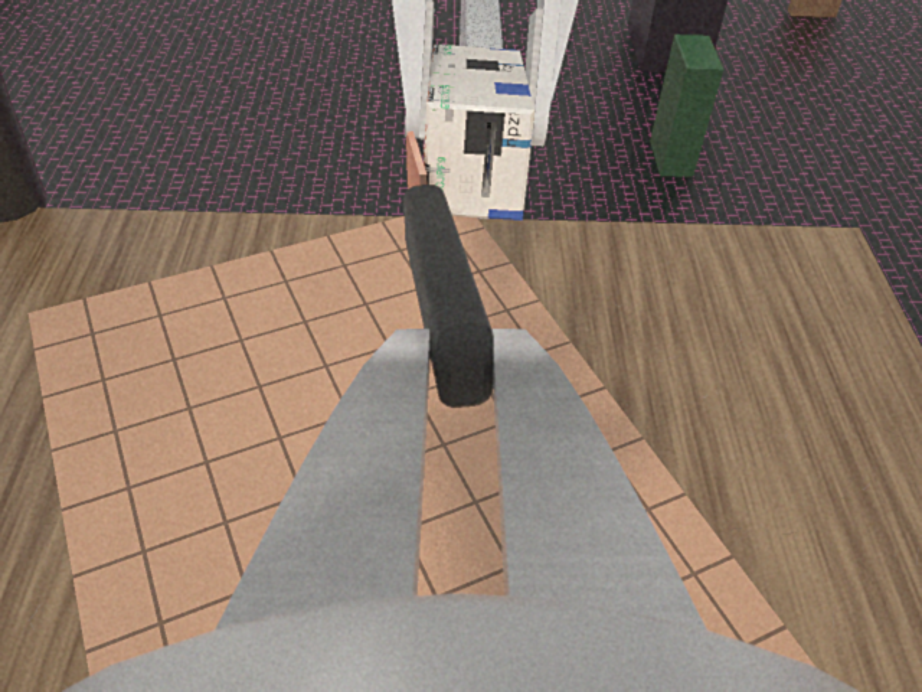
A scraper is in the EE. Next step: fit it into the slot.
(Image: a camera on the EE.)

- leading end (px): (408, 159)
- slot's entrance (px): (488, 160)
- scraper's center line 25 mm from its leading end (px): (417, 193)
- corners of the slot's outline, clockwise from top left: (487, 122), (496, 122), (489, 197), (480, 197)
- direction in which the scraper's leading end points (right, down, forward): [-0.14, -0.52, 0.84]
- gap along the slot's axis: 0 mm
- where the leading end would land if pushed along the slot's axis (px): (408, 158)
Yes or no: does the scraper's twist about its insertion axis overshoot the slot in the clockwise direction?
No
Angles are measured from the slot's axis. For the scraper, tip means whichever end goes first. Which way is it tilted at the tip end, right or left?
left
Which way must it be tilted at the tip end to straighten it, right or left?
right
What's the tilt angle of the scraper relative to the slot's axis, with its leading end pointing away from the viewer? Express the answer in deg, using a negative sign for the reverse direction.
0
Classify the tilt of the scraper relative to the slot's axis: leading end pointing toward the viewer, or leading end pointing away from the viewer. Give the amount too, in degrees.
0 degrees
